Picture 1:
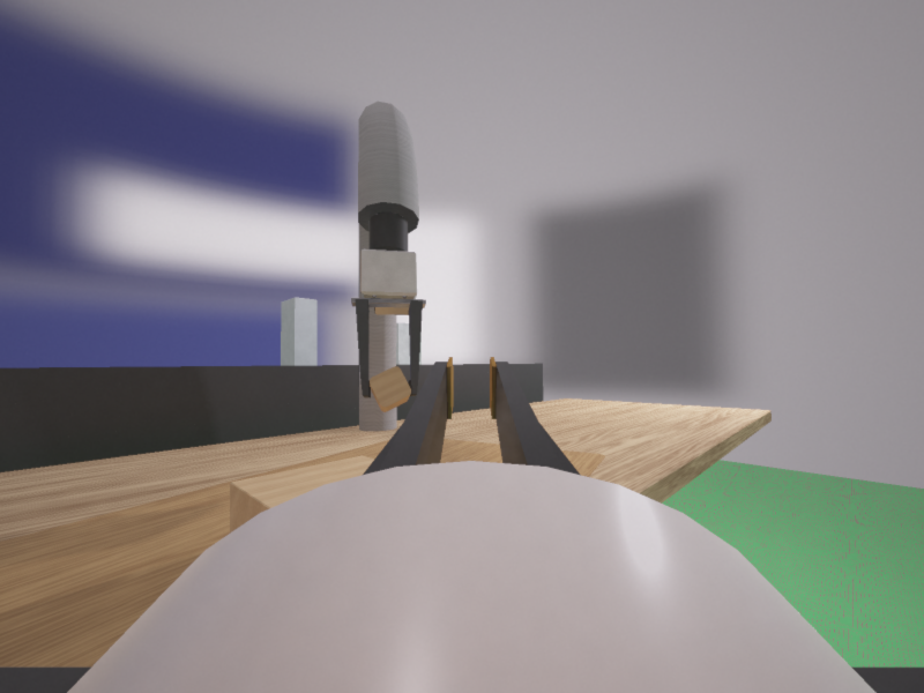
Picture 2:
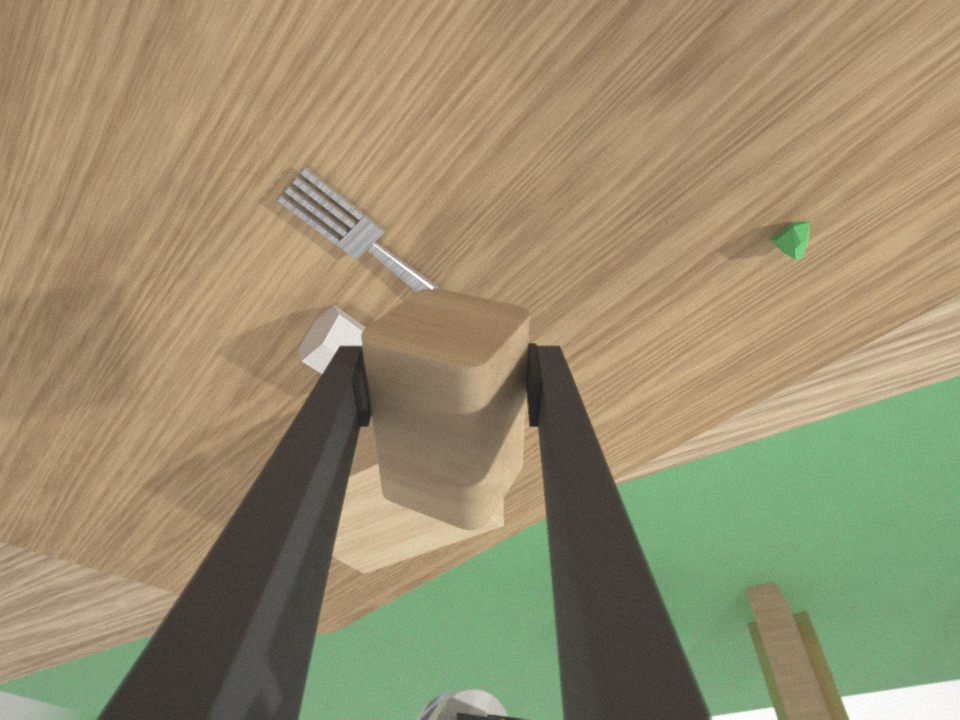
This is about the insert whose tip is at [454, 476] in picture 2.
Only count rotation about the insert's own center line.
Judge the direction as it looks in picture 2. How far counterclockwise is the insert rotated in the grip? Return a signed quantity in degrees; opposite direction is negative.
-26
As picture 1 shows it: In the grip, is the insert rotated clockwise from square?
No
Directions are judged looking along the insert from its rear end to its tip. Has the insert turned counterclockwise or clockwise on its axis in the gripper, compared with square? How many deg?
26° clockwise
